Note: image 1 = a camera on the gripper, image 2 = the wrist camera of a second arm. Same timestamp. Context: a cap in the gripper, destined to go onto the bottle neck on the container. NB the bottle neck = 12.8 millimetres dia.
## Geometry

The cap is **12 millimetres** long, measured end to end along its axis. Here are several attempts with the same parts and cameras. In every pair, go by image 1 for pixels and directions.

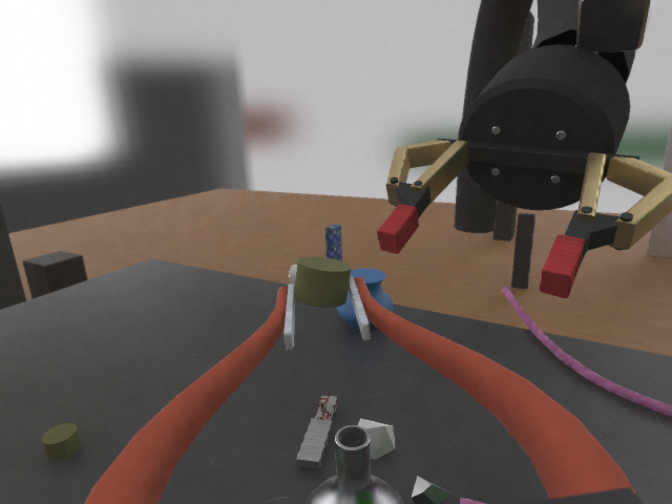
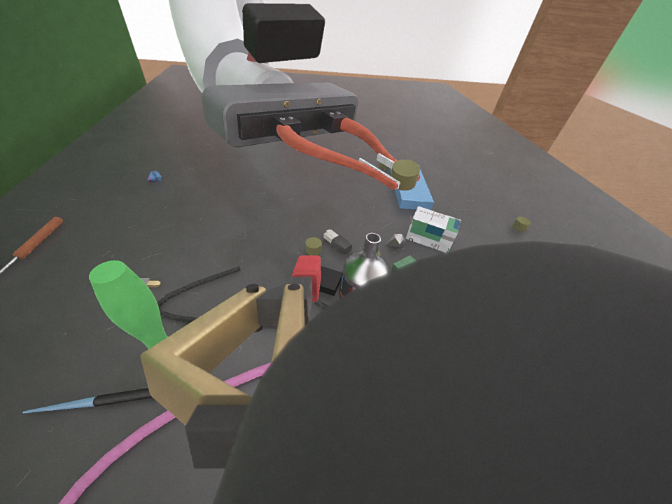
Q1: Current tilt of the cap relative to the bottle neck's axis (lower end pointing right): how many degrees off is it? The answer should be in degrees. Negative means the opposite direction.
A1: -10

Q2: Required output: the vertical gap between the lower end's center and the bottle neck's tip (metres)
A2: 0.0518

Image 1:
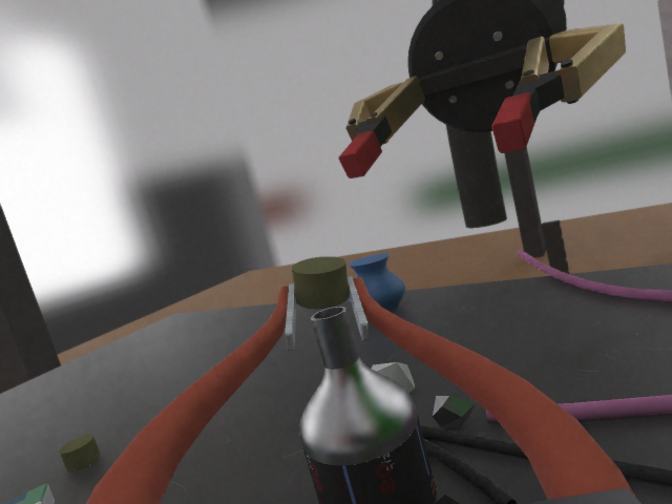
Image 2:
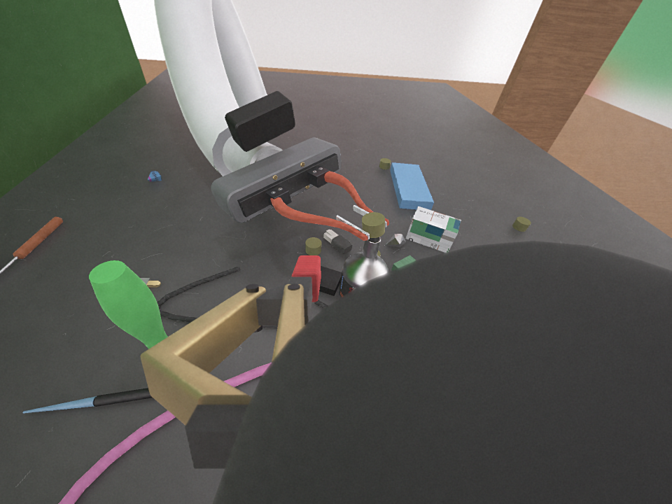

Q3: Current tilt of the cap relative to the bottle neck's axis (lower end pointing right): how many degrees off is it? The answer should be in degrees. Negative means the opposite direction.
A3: -8

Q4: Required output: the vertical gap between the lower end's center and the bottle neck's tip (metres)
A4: 0.0059

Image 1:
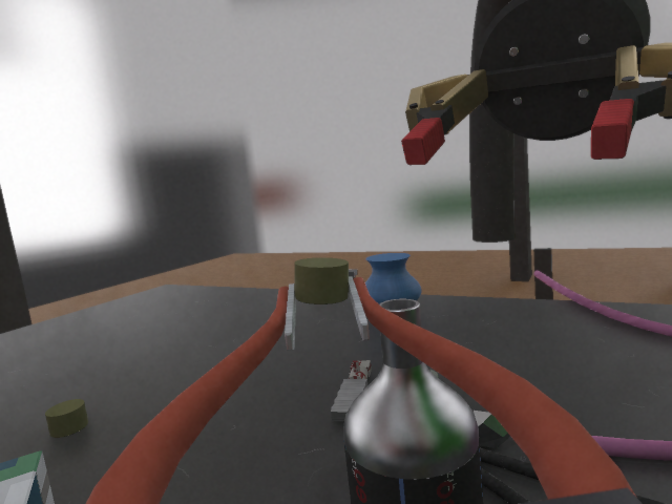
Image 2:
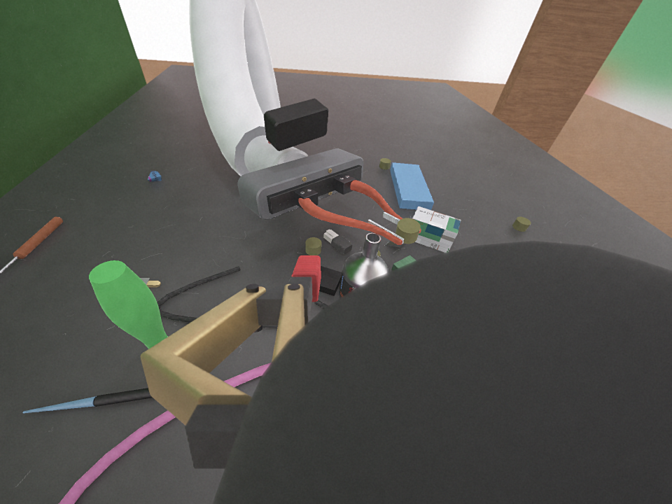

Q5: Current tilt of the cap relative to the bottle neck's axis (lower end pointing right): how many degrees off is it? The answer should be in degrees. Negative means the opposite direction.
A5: -6

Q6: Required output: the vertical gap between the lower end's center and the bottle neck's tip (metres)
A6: 0.0011
